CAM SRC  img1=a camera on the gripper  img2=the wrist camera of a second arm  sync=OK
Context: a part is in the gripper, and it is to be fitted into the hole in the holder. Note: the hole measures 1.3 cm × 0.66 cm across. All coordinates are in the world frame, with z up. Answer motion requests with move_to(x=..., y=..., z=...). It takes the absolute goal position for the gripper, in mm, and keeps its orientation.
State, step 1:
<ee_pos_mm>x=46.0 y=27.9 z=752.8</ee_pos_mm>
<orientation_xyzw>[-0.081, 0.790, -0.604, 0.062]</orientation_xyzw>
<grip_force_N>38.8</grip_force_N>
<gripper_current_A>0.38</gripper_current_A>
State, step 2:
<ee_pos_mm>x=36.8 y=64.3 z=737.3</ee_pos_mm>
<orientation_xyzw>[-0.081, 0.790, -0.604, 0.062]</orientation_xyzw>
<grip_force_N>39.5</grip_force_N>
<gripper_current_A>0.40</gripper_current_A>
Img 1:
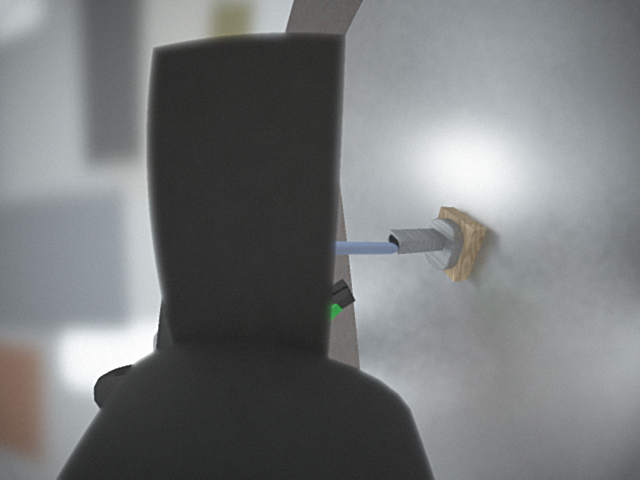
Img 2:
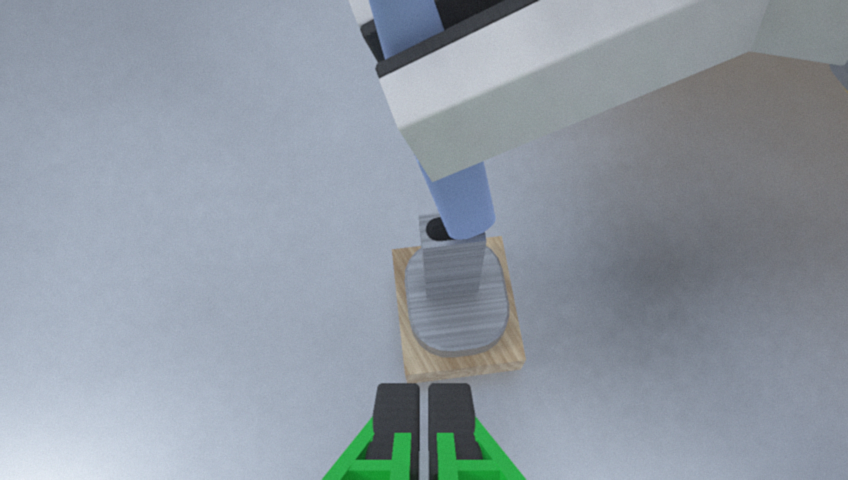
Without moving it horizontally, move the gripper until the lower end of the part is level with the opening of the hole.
move_to(x=36.8, y=64.3, z=736.5)
